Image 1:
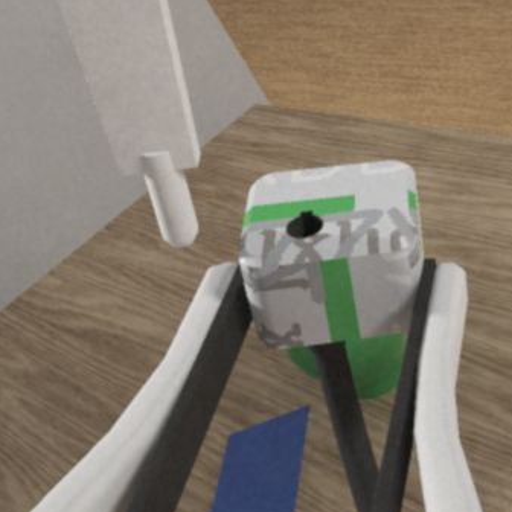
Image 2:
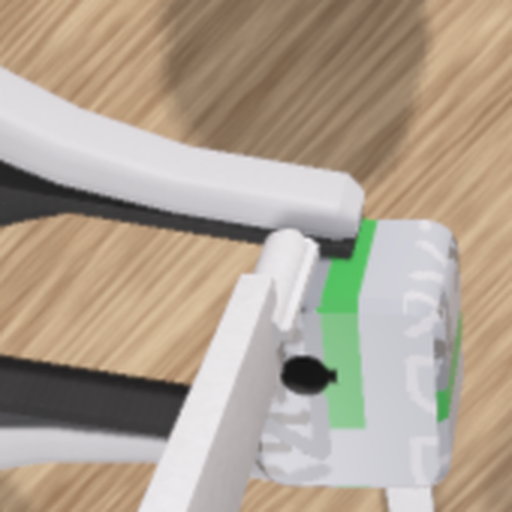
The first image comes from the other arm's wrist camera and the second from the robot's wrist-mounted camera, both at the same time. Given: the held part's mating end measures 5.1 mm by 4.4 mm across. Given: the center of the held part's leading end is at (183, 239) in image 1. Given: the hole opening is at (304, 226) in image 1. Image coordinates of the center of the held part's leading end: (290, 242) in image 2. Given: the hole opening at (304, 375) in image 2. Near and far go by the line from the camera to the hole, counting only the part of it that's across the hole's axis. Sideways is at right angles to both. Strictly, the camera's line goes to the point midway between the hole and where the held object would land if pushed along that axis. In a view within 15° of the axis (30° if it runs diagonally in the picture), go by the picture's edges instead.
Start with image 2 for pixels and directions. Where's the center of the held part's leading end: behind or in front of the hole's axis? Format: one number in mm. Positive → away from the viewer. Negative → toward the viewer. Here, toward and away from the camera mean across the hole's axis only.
-15
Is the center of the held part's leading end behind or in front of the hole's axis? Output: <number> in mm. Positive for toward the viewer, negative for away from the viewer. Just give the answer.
+15
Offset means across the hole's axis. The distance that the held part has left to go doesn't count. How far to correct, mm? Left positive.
-5 mm
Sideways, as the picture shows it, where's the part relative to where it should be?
Too far left
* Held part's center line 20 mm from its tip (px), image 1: (147, 115)
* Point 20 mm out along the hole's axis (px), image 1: (281, 101)
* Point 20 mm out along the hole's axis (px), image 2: (268, 506)
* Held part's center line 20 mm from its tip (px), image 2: (245, 365)
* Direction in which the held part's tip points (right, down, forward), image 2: [0.02, -0.51, 0.86]
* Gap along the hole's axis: 0 mm
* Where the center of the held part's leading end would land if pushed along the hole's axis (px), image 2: (290, 241)
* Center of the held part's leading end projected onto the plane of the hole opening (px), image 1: (183, 240)
